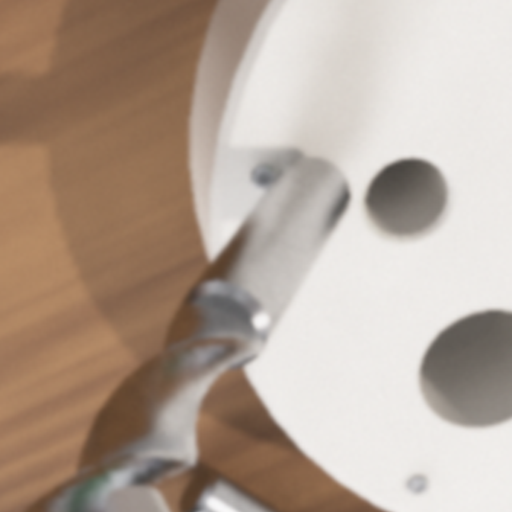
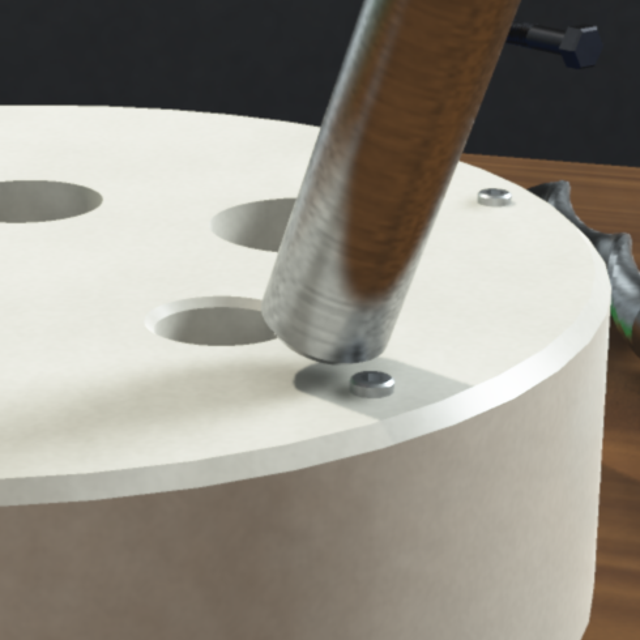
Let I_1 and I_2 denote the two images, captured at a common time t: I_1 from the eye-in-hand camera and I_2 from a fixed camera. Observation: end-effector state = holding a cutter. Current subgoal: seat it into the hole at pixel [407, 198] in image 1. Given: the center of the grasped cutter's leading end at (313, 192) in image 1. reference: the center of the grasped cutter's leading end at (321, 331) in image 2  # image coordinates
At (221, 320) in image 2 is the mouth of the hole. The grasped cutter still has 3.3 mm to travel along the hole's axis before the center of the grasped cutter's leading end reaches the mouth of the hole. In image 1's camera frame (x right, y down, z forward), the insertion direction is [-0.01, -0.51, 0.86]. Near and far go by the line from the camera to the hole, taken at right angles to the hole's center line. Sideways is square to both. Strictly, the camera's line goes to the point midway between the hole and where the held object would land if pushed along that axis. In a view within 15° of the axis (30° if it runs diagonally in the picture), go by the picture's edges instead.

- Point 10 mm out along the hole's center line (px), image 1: (421, 222)
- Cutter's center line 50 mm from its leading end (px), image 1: (226, 319)
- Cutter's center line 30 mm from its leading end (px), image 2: (422, 51)
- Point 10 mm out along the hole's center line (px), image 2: (221, 222)
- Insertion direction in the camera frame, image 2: [0.01, 0.95, 0.30]
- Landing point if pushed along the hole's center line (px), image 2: (320, 365)
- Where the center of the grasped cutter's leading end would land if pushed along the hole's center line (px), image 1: (310, 184)
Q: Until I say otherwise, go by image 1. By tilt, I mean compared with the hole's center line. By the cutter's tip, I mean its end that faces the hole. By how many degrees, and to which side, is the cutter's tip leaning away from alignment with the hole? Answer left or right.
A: 19 degrees, right
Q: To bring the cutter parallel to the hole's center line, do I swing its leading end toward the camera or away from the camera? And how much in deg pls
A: Toward, 12 degrees
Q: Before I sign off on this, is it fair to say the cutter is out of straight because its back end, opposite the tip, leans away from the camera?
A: No
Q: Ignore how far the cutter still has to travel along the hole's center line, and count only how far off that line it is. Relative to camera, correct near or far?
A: Far
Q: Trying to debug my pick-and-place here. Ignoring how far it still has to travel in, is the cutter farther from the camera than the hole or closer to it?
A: Closer
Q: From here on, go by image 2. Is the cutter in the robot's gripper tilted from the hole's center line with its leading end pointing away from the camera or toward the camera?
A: Away
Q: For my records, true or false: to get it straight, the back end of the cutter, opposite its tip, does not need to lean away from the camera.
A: False
